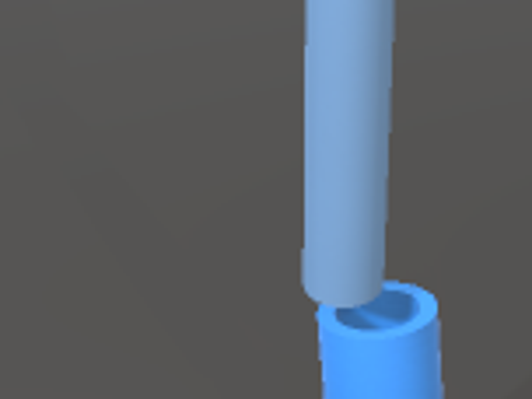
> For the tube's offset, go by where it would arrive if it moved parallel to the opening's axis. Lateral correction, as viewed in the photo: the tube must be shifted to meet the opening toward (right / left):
Right

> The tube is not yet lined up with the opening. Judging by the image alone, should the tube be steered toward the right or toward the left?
Toward the right

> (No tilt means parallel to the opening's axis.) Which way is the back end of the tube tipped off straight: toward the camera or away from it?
The back end is tipped toward the camera.

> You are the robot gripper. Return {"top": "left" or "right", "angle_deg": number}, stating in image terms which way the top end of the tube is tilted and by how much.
{"top": "right", "angle_deg": 5}

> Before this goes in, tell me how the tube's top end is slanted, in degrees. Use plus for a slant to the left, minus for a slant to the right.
-5°

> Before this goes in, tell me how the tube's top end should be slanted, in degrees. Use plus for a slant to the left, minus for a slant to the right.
+5°
